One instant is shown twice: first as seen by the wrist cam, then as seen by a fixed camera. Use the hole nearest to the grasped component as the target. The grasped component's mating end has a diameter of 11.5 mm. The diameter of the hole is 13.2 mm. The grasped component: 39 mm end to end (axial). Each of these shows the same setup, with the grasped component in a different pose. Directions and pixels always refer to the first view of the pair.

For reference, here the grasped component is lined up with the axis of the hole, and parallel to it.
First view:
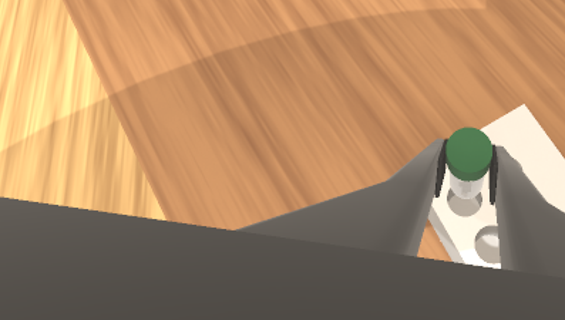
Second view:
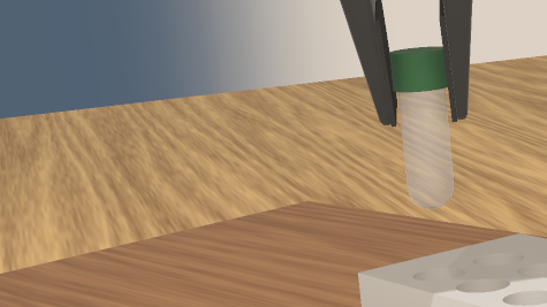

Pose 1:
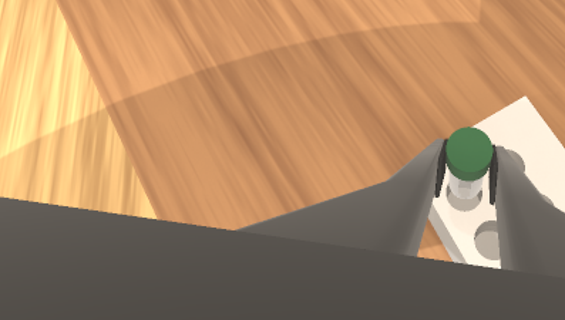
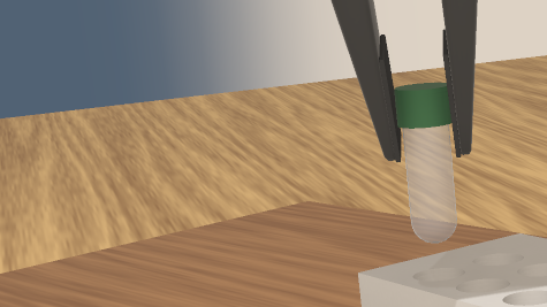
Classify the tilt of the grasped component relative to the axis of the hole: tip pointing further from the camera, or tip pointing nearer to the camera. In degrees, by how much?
0 degrees
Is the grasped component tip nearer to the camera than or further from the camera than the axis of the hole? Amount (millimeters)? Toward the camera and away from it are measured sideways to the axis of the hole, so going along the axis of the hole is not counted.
0.0 mm

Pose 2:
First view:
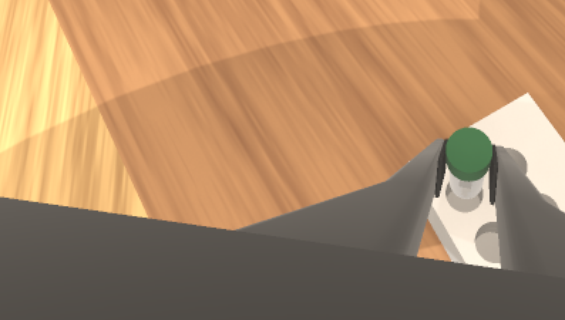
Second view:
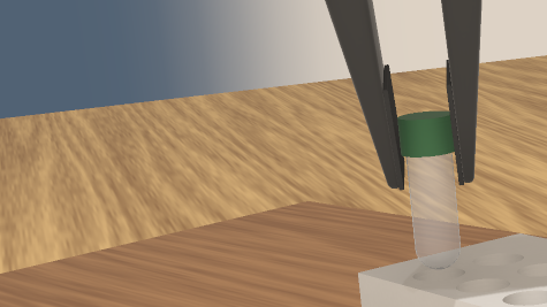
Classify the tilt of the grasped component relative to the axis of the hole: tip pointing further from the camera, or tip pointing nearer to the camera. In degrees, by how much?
0 degrees
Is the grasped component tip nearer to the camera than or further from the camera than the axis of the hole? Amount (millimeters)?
Further, 2.3 mm

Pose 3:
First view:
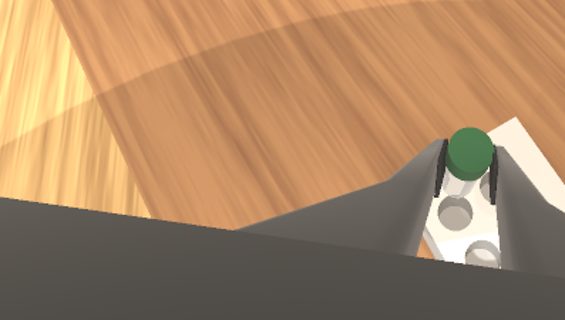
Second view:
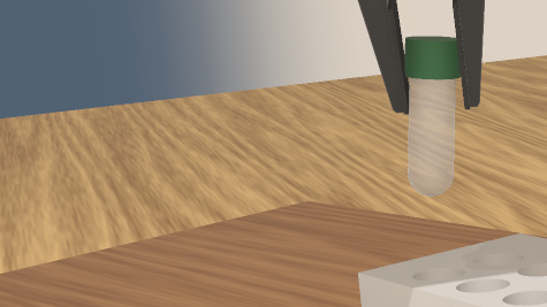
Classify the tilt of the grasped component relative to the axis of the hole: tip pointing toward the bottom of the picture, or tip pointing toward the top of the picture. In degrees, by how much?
0 degrees
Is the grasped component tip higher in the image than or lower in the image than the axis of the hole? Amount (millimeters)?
Higher, 4.9 mm

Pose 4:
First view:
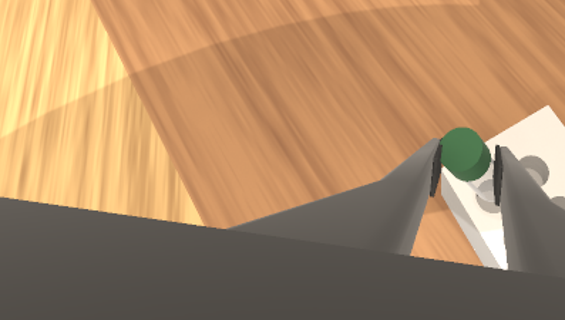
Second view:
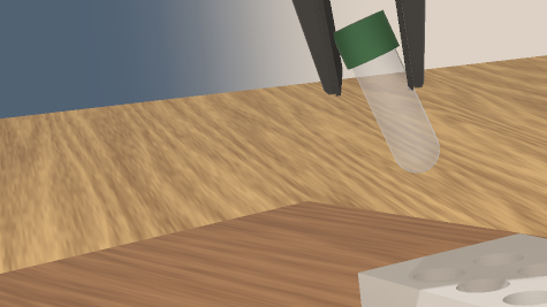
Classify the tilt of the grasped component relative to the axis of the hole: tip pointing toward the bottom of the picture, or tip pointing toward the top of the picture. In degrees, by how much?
Down, 3 degrees
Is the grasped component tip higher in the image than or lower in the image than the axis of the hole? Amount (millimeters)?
Lower, 4.7 mm
